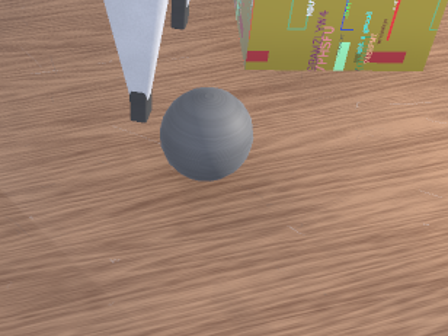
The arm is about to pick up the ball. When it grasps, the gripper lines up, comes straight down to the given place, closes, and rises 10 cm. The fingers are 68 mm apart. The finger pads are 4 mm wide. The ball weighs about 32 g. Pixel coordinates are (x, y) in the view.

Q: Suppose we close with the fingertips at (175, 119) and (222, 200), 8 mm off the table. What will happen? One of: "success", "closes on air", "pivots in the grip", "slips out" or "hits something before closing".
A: success
